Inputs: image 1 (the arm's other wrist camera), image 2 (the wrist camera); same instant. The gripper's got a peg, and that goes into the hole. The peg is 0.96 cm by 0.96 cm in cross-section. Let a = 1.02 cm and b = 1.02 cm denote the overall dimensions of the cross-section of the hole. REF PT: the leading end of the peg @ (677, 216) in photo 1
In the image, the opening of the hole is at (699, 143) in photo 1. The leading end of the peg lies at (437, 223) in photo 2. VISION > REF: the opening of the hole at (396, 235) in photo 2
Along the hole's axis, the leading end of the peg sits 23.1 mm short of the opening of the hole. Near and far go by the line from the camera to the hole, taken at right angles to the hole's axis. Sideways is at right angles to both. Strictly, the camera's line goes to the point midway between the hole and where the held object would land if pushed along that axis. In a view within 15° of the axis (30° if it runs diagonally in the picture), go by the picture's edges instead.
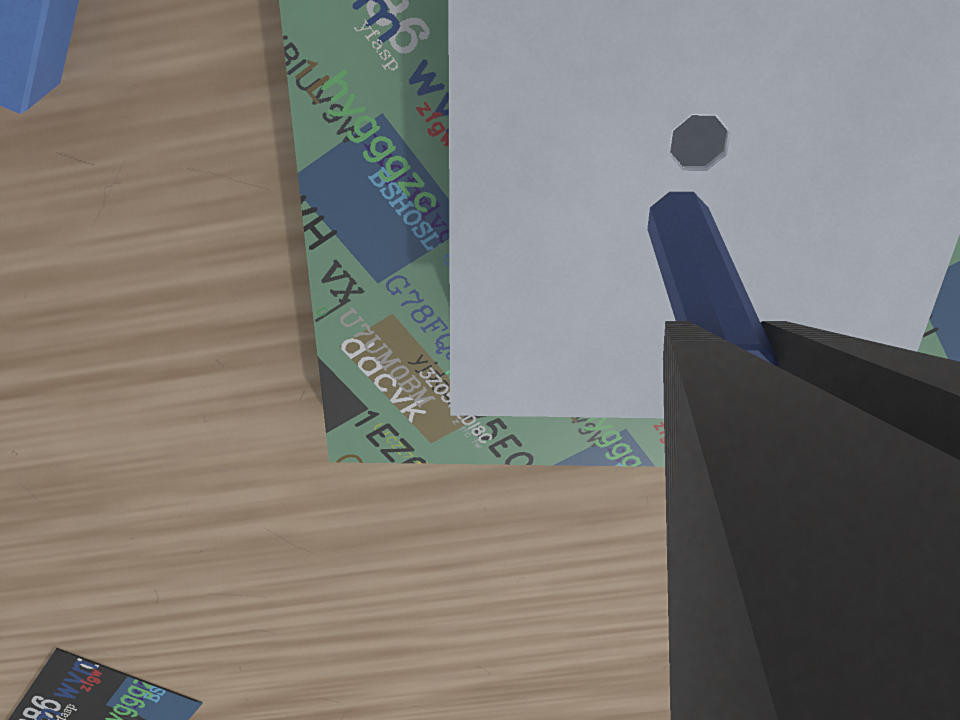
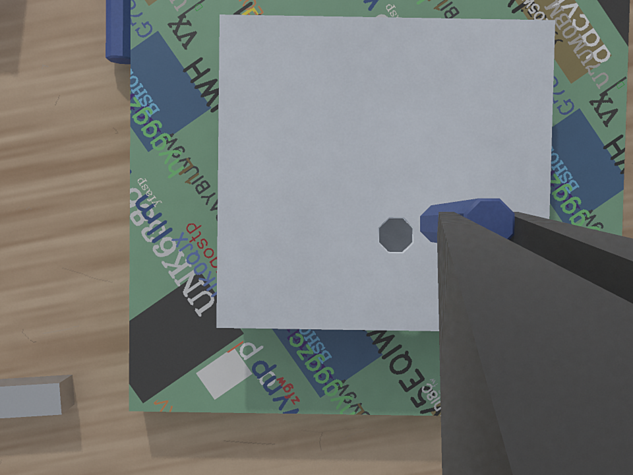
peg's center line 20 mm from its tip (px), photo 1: (700, 278)
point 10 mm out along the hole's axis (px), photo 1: (710, 164)
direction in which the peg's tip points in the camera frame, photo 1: [0.01, -0.58, 0.81]
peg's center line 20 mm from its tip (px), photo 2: (456, 223)
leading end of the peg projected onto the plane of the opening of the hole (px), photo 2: (421, 222)
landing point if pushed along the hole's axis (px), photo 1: (655, 162)

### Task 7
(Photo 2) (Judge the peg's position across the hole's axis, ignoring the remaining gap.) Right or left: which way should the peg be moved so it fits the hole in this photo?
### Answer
left

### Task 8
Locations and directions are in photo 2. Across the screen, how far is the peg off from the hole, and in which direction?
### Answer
7.8 mm to the right

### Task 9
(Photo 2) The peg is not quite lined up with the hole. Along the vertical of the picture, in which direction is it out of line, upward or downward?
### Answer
Upward

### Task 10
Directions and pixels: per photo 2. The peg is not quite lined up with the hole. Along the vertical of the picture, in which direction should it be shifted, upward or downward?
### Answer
Downward

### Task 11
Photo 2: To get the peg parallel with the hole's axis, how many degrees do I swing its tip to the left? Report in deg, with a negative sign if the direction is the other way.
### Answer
-0.4
